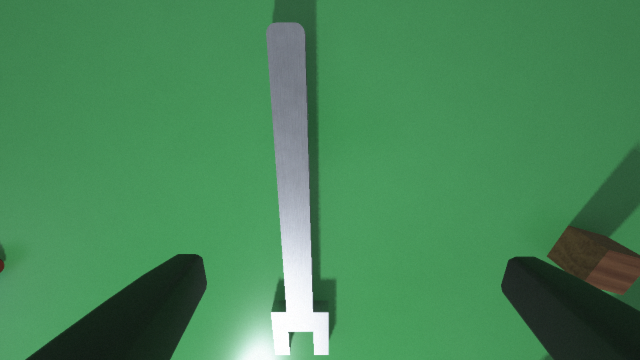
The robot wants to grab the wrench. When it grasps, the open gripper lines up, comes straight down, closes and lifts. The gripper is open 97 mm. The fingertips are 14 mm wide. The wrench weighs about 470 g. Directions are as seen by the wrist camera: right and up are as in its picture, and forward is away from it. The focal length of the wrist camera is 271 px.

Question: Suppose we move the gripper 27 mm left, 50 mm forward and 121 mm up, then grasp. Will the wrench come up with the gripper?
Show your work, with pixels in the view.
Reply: Open fingertips: [194, 2] and [384, 2]
Their height above the table: 4 mm
Way in: clear.
Between the pads: nothing. They close 3 mm to the side of it.
Answer: No.

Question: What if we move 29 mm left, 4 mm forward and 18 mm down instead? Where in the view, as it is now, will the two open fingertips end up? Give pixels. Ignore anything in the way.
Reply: [125, 318] and [410, 321]

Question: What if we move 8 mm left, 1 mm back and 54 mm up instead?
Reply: [179, 104] and [481, 104]

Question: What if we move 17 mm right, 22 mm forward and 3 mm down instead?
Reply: [269, 261] and [509, 263]

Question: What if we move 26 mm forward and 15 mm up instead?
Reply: [230, 214] and [462, 215]

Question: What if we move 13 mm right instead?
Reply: [244, 271] and [545, 273]

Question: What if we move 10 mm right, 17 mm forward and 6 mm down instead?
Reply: [247, 272] and [499, 274]
